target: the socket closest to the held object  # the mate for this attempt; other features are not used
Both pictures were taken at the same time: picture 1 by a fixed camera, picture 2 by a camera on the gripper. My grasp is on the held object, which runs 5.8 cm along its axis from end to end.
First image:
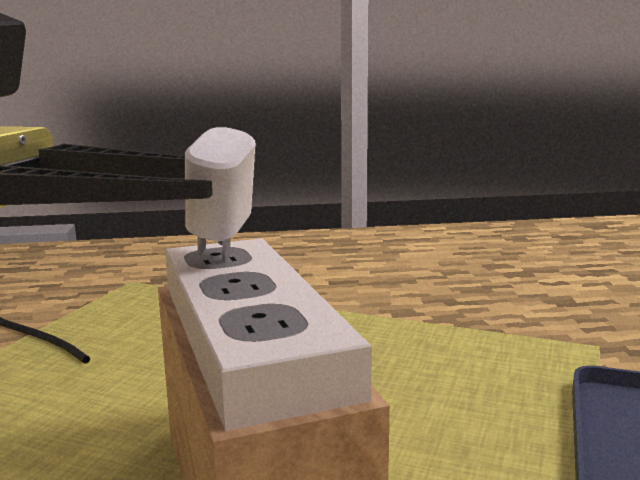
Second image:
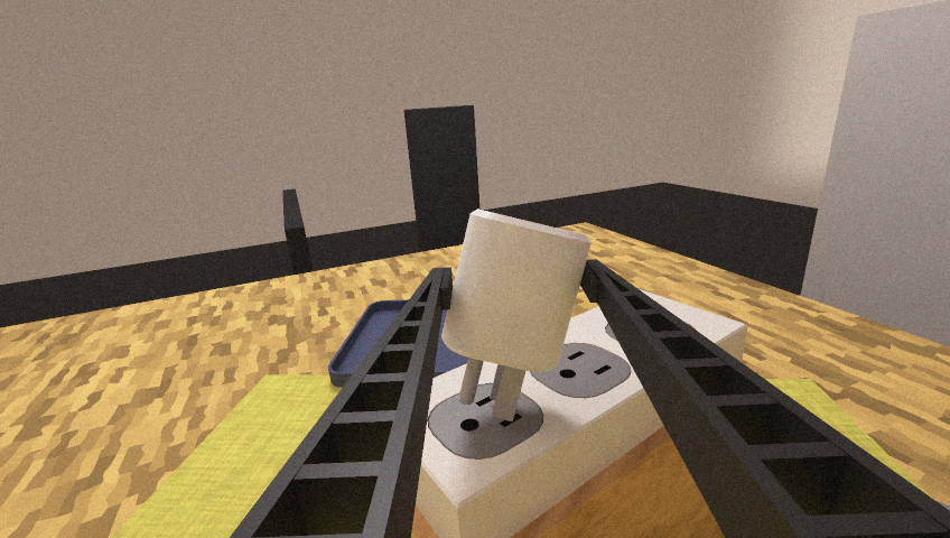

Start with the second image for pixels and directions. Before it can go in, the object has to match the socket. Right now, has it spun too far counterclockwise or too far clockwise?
clockwise

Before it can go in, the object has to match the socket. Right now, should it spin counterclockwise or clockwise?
counterclockwise

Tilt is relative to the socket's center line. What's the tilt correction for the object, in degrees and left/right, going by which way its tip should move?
17° right

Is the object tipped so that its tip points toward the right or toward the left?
Its tip points toward the left.

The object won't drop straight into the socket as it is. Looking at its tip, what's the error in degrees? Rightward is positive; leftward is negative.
-17°

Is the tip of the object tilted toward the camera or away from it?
toward
